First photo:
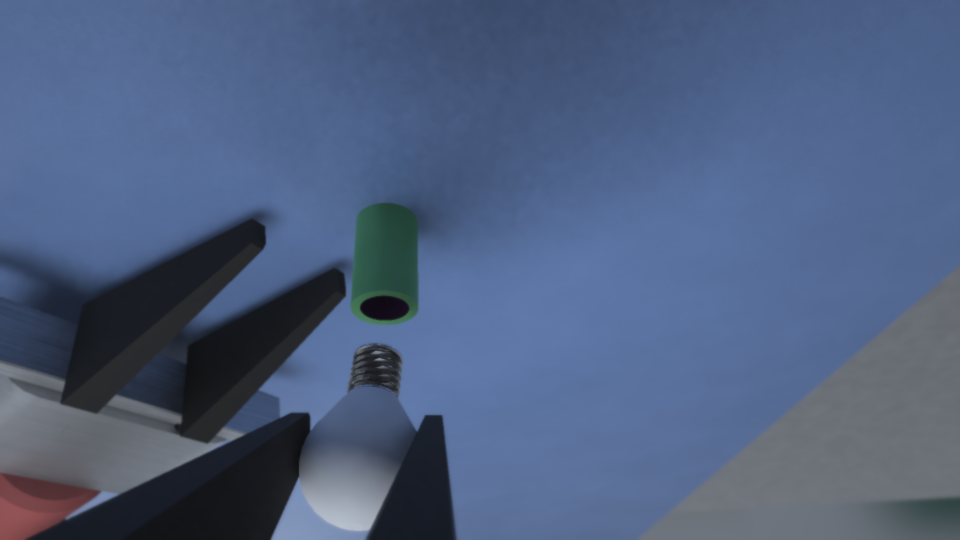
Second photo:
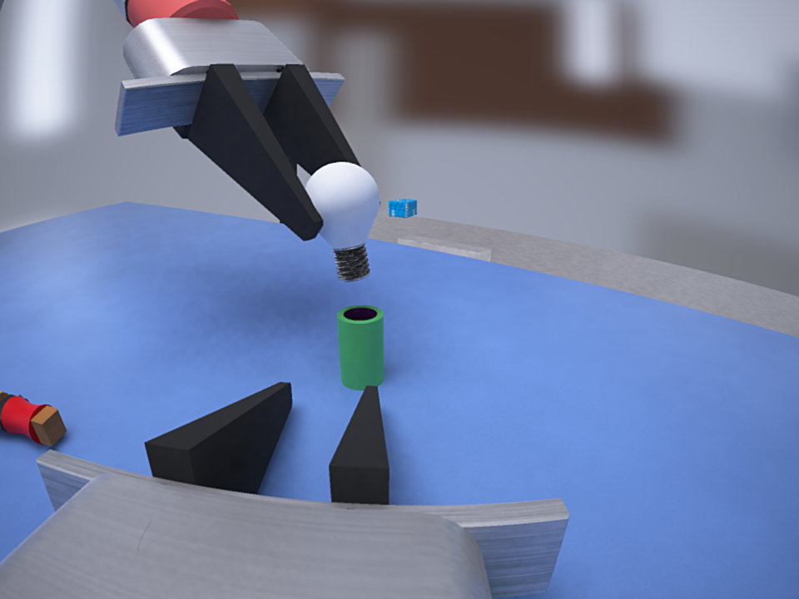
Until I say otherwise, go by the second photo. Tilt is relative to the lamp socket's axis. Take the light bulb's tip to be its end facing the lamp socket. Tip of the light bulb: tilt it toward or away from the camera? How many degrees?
Away, 2°

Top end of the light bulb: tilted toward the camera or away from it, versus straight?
Away

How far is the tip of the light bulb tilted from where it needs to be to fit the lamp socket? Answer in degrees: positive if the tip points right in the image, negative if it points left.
+8°

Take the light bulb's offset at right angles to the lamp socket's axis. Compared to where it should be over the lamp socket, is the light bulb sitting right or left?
left

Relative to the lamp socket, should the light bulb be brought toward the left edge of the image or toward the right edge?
It should be brought toward the right edge.
